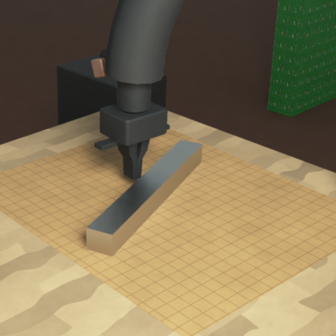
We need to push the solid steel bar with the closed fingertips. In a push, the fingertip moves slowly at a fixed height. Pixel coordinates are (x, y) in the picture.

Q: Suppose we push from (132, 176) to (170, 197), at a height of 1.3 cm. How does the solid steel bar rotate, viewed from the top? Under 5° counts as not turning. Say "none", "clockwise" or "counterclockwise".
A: clockwise
